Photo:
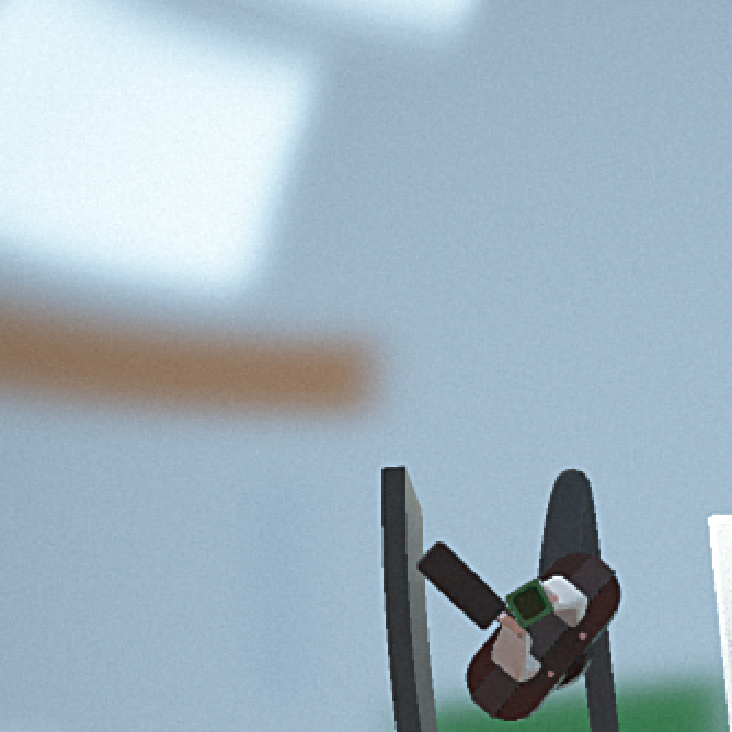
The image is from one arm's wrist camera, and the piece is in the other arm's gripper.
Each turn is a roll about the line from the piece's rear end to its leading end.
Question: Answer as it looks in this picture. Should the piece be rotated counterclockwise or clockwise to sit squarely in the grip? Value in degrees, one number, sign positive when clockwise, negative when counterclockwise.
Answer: -18
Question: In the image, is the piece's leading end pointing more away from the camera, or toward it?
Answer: Toward
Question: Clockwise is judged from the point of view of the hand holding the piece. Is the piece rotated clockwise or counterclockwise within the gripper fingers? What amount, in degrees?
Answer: Counterclockwise, 18°
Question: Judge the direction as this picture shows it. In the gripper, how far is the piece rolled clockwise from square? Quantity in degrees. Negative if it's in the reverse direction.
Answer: 18
